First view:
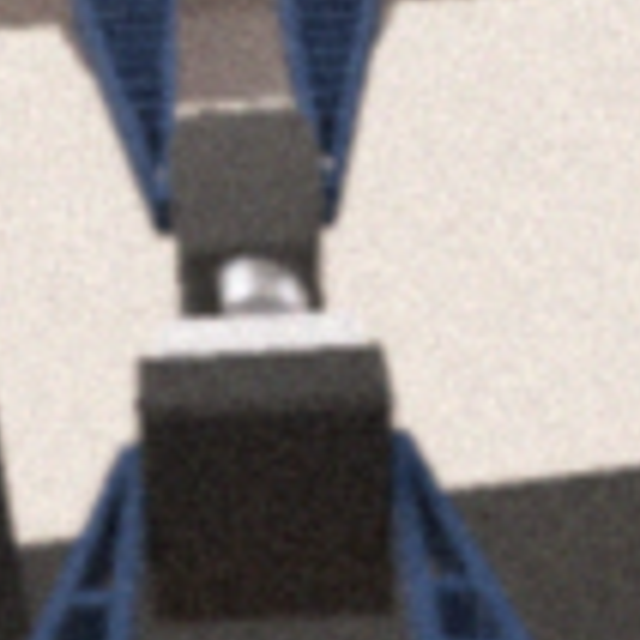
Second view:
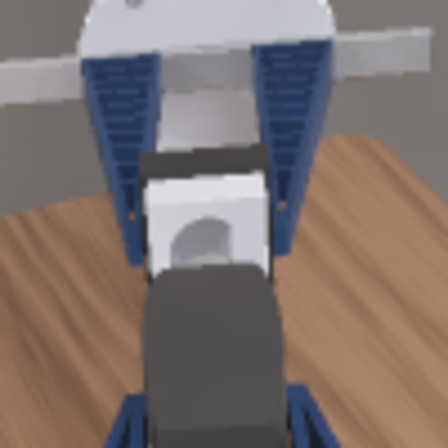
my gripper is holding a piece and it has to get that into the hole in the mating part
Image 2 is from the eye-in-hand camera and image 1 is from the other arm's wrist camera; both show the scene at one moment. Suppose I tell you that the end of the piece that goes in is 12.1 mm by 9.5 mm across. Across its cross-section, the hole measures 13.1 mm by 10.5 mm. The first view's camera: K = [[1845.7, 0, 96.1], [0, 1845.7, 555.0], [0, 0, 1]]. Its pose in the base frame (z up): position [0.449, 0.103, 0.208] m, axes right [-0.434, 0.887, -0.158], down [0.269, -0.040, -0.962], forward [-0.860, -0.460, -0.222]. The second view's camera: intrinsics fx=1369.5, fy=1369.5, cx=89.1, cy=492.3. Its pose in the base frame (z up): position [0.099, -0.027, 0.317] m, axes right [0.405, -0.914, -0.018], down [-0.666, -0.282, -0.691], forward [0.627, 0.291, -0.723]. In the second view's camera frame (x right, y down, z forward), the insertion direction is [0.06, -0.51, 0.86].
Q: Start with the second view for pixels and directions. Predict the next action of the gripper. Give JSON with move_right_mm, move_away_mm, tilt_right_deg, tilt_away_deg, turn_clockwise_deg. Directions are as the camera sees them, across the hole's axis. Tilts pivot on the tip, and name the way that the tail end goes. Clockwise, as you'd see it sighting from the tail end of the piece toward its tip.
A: {"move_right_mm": 0.2, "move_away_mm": 0.2, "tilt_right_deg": 0, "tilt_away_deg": 1, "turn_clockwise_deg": 0}

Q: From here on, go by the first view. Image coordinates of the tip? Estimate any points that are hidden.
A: [256, 345]

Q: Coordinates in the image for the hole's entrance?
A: [260, 406]

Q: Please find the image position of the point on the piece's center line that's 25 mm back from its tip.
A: [249, 262]

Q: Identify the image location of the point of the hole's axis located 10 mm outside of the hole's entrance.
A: [257, 366]

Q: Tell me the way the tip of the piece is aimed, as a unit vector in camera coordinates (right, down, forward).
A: [-0.04, 0.50, -0.87]

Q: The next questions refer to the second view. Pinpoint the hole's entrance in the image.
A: [208, 255]

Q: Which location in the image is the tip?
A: [209, 289]

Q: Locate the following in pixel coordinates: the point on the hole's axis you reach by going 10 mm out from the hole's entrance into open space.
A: [209, 277]

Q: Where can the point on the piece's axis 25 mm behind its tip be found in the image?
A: [213, 354]

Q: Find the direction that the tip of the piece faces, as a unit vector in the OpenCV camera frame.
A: [0.05, -0.50, 0.86]

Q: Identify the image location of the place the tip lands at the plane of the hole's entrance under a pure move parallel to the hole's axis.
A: [207, 254]

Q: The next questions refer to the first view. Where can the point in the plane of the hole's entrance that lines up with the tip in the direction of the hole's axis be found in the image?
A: [261, 404]
